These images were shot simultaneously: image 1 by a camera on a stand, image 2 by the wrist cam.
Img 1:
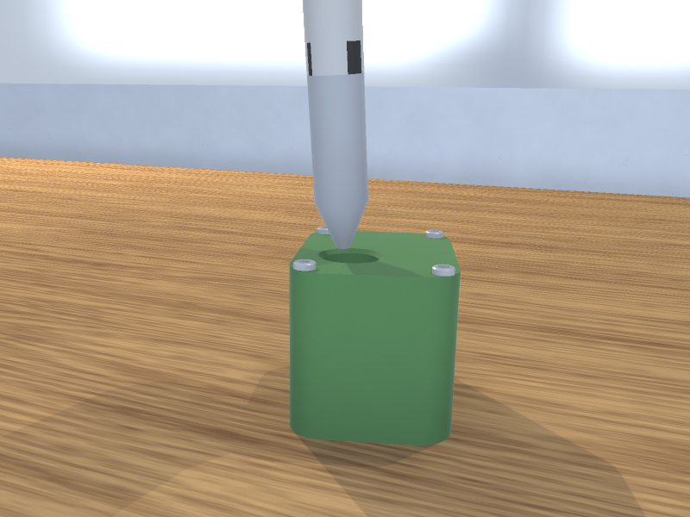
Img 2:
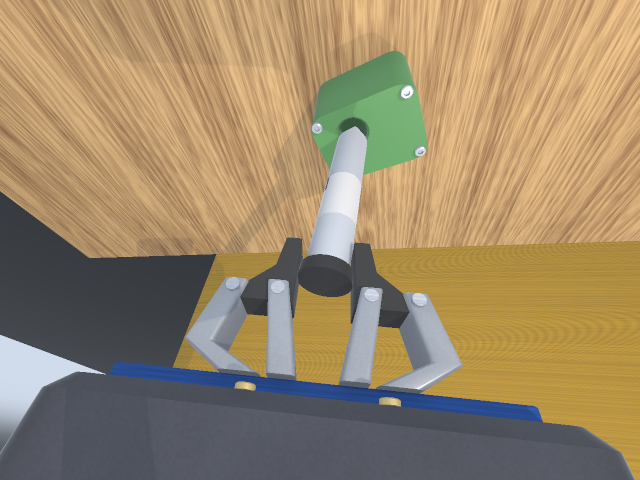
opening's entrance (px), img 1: (350, 255)
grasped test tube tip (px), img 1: (343, 247)
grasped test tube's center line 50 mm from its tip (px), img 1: (336, 91)
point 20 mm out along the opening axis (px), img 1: (352, 194)
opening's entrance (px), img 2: (352, 133)
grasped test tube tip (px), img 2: (354, 129)
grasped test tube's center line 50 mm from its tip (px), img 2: (344, 179)
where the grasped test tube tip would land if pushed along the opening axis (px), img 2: (354, 128)
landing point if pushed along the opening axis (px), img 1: (343, 253)
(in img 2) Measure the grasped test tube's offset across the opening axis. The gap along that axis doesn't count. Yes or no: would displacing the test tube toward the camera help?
No
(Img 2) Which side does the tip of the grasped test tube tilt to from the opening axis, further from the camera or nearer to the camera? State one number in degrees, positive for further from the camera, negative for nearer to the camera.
1
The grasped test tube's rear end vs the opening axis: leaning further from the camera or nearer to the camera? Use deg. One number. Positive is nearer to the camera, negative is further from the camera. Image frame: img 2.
1
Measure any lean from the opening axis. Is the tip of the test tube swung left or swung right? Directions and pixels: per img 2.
It's swung right.
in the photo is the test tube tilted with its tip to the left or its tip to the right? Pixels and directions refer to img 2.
right
